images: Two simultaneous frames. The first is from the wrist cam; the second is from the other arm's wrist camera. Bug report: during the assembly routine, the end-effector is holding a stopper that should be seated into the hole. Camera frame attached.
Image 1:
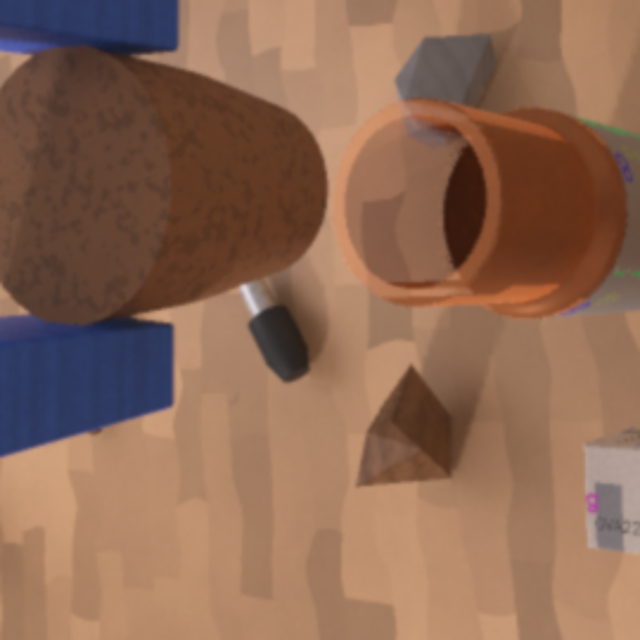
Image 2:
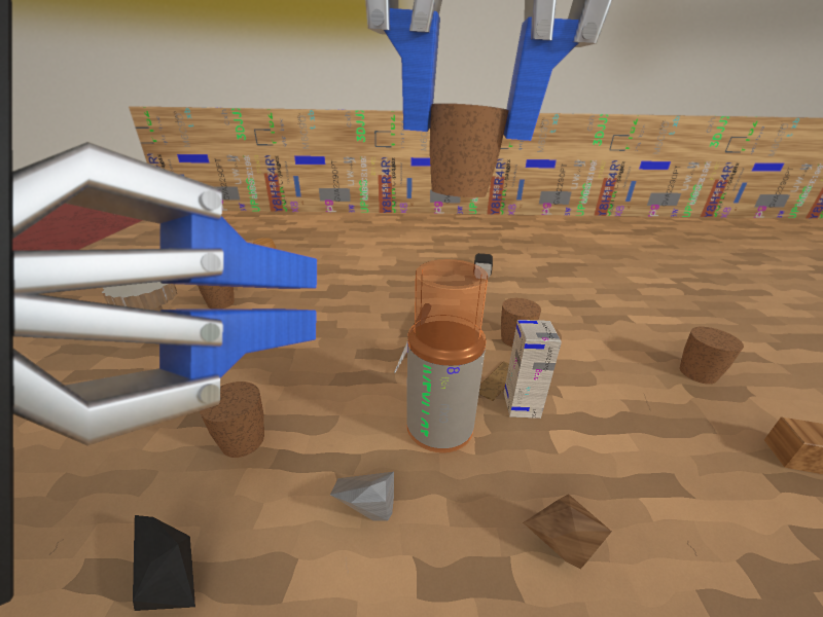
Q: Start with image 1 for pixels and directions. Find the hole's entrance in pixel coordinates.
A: (412, 201)

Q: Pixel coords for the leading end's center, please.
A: (257, 189)

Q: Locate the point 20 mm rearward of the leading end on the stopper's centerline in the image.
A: (153, 187)

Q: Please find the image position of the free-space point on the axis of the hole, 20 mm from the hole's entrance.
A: (338, 194)

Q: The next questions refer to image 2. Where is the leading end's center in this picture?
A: (458, 192)

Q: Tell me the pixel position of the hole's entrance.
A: (451, 272)

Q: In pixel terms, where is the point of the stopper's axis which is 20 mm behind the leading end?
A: (464, 144)

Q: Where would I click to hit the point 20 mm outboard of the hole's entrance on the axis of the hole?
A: (454, 234)

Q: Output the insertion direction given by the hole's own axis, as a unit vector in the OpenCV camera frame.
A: [-0.01, 0.87, 0.50]

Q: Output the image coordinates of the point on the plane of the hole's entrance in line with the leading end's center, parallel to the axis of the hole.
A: (452, 272)

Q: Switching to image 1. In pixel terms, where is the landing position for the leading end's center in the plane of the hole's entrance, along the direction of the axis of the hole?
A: (416, 204)

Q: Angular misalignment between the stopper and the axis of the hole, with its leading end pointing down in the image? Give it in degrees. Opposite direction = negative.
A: -2.8

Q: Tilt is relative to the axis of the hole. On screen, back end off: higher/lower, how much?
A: Lower, 2.8°

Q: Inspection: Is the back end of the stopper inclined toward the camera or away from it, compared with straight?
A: The back end is inclined 5.1° toward the camera.

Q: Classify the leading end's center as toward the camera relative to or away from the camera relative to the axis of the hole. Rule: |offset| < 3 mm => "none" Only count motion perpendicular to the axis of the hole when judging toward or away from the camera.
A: none

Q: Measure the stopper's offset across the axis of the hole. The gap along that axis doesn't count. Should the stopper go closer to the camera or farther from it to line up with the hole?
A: Farther
